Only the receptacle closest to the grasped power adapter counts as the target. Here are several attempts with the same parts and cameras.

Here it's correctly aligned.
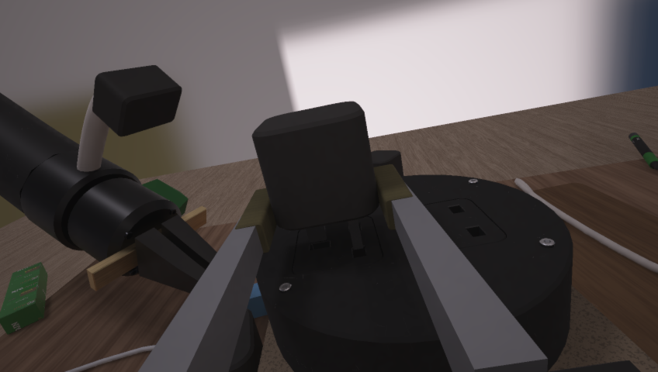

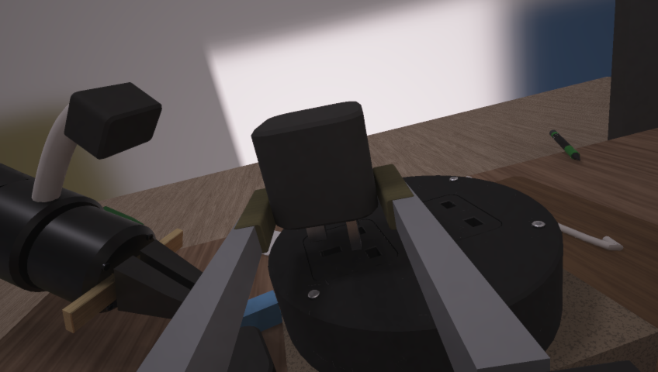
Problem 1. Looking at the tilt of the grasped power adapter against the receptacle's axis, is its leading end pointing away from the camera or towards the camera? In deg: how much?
0°
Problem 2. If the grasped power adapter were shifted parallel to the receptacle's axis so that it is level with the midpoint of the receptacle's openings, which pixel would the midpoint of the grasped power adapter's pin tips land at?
(338, 252)
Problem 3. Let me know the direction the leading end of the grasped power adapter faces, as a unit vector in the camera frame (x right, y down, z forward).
[0.20, 0.92, 0.33]

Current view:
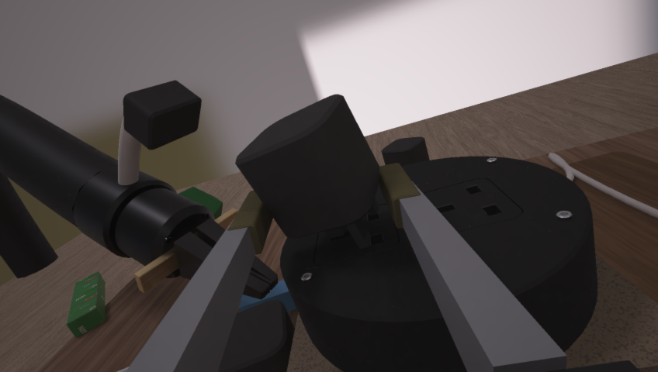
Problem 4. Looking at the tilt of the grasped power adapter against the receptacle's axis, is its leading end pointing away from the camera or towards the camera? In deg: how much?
Away, 3°
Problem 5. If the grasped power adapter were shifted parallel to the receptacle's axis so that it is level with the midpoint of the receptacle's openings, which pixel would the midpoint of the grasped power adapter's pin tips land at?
(353, 236)
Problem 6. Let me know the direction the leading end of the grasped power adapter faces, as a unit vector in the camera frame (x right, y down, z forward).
[0.48, 0.80, 0.36]

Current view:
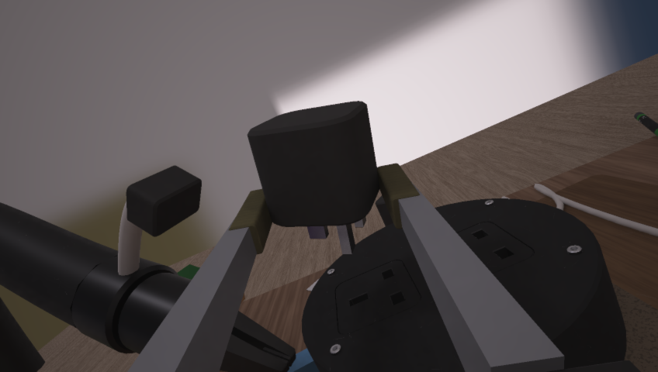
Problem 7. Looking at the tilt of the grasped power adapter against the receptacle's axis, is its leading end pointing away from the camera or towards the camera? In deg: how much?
Away, 9°
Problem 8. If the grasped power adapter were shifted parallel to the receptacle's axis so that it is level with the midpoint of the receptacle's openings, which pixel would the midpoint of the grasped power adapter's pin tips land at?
(364, 296)
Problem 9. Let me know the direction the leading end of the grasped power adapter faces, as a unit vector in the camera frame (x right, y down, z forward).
[0.20, 0.92, 0.33]

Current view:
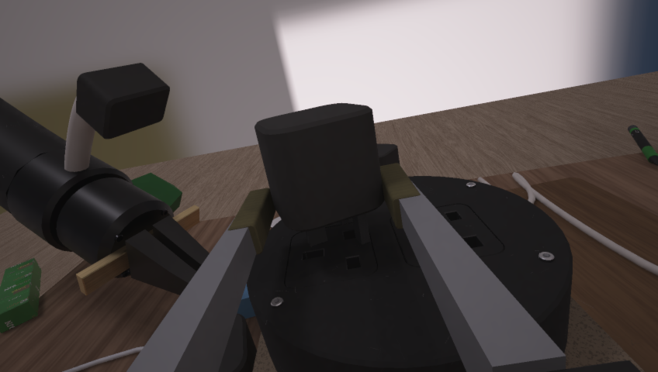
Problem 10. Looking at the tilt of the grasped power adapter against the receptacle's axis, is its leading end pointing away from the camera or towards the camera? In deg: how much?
Towards, 3°
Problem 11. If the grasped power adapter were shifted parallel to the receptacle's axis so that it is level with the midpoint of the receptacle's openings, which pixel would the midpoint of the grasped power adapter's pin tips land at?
(335, 244)
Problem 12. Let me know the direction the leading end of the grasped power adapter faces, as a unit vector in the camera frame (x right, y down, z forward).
[0.18, 0.93, 0.32]

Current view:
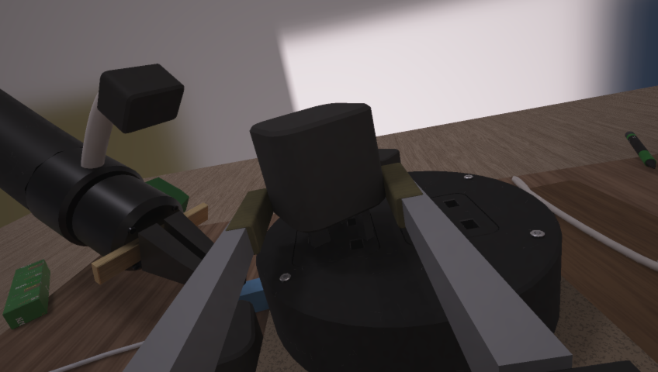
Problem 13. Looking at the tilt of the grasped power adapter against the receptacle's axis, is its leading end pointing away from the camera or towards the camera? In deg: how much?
0°
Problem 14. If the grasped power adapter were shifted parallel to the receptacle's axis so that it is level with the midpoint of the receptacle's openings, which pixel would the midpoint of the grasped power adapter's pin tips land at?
(336, 240)
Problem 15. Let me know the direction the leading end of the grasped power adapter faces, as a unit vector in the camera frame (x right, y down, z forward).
[0.21, 0.92, 0.33]

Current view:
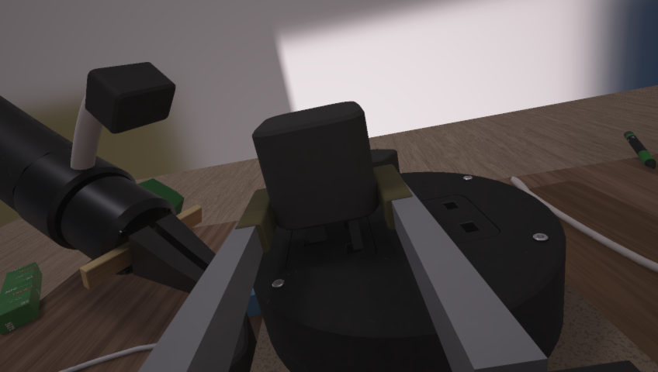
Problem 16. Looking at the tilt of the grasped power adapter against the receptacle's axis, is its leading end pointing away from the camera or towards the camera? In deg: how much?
0°
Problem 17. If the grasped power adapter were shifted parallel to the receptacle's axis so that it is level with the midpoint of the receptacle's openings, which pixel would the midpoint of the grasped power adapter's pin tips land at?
(335, 237)
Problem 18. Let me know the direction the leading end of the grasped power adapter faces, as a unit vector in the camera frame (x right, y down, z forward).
[0.20, 0.92, 0.33]

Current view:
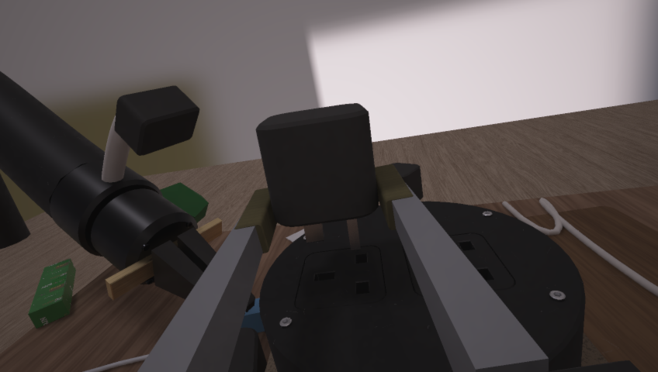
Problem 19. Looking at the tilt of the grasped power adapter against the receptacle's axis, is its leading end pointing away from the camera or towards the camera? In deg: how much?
Towards, 2°
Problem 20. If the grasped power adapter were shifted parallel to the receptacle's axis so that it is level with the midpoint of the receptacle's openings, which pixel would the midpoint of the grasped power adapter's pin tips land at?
(338, 269)
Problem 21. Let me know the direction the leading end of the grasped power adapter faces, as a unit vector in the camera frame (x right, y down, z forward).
[0.15, 0.95, 0.29]
